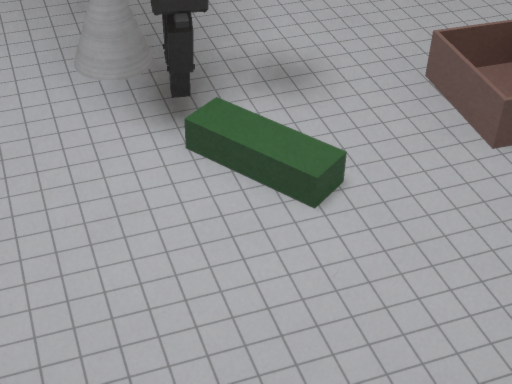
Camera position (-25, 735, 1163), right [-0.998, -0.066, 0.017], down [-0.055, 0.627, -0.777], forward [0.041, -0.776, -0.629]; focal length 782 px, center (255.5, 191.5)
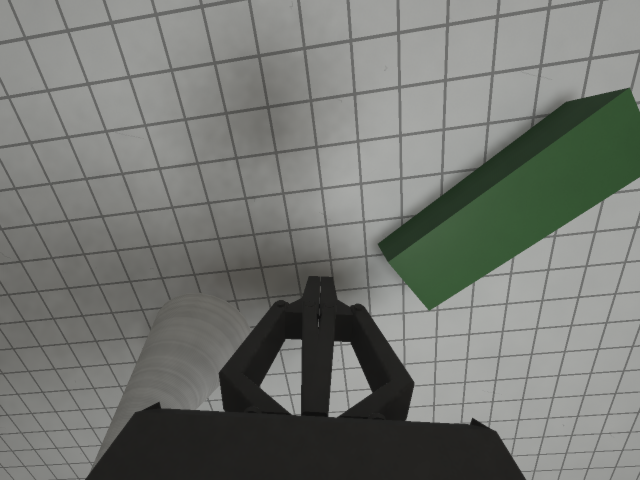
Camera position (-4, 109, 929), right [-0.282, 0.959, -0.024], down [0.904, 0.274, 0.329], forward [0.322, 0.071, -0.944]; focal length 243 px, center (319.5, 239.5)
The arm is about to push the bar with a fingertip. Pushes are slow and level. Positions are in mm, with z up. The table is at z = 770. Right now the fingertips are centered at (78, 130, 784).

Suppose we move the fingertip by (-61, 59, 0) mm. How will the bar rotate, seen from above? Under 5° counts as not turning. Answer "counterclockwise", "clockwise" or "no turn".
no turn

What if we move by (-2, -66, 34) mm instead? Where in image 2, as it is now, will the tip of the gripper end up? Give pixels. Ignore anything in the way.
(198, 285)

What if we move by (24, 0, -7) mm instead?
(311, 310)

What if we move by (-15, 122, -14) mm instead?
(483, 303)
